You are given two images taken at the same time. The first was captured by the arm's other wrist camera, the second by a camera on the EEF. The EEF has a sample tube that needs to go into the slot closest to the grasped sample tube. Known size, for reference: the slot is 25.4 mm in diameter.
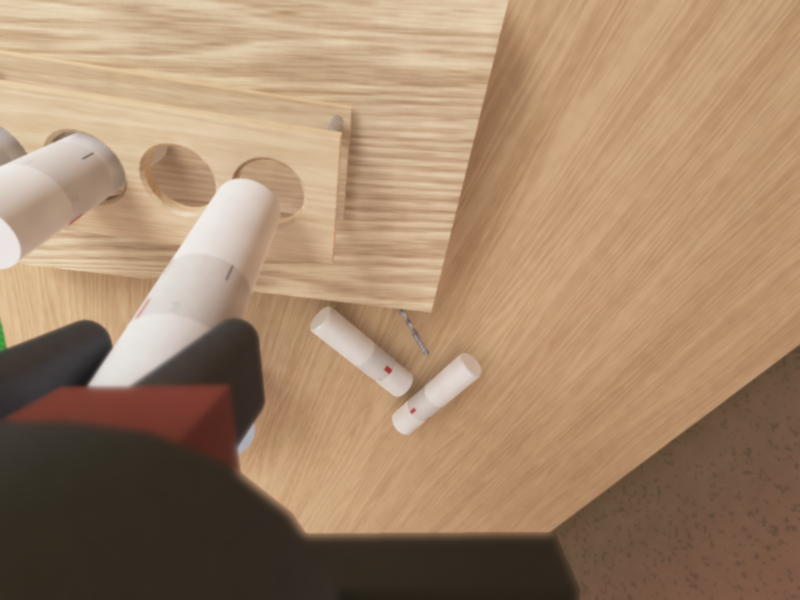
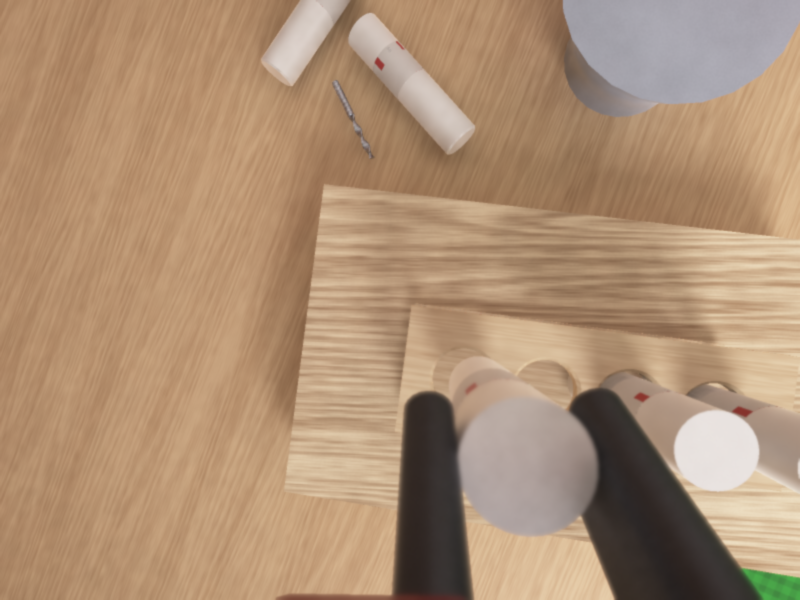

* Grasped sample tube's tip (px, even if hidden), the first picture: [249, 207]
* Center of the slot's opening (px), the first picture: [269, 194]
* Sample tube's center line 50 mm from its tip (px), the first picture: [202, 298]
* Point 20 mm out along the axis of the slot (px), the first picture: [254, 218]
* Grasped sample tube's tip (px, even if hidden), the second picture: [478, 385]
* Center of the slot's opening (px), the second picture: [464, 380]
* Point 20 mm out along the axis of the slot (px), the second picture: [468, 391]
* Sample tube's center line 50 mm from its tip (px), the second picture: [495, 413]
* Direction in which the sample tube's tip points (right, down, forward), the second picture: [0.10, 0.07, 0.99]
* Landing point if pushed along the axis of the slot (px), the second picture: [475, 380]
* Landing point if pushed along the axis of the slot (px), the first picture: [257, 194]
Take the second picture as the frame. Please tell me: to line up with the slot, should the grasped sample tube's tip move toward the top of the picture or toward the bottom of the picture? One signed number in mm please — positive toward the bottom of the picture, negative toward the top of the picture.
0
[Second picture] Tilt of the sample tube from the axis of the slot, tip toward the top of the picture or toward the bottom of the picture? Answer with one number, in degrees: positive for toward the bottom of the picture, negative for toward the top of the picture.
3.9
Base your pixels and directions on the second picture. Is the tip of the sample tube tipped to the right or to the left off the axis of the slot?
Right
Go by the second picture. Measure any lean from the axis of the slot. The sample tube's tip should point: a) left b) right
a
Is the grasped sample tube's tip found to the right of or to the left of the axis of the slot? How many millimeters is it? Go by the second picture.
Right, 4 mm
